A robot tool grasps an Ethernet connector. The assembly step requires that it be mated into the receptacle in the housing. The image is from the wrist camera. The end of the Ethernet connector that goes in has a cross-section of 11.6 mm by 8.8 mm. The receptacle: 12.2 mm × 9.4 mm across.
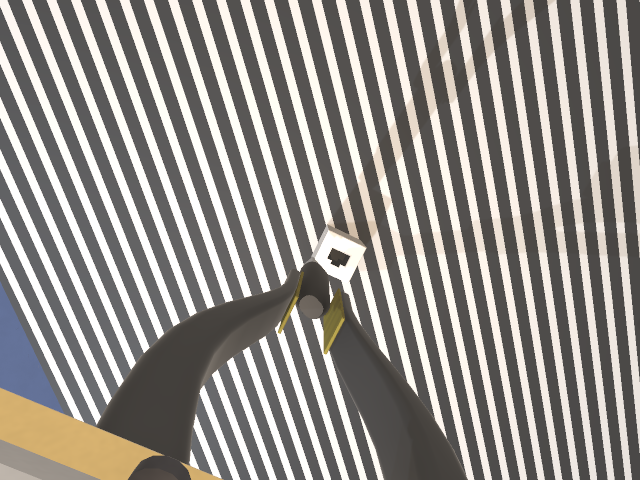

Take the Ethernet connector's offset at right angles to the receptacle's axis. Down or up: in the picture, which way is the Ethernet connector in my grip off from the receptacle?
down

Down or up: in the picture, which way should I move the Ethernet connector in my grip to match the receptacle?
up

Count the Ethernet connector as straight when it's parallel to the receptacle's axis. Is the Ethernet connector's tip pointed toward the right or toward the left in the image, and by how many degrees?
Toward the right, 2°

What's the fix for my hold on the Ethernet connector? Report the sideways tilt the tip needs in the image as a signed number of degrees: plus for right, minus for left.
-2°

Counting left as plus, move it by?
-14.4 mm

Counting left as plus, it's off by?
14.4 mm

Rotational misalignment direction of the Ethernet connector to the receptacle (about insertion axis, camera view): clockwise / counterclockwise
clockwise

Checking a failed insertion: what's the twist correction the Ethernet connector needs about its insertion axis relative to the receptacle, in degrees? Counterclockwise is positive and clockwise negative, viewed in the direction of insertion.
24°

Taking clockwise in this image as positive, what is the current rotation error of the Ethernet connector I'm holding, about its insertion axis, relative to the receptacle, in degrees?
+24°
